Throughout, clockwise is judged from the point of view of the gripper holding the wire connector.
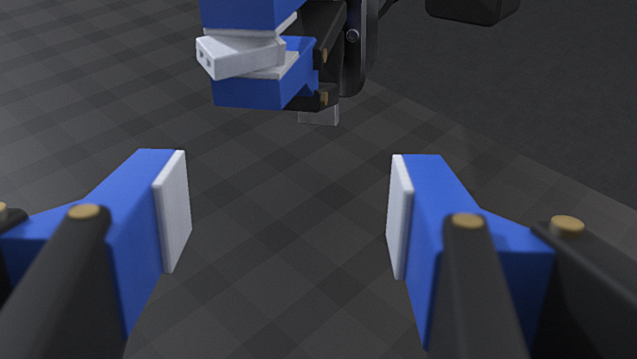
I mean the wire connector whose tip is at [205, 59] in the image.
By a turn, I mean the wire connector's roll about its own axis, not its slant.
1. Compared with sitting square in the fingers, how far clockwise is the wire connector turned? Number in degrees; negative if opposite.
-16
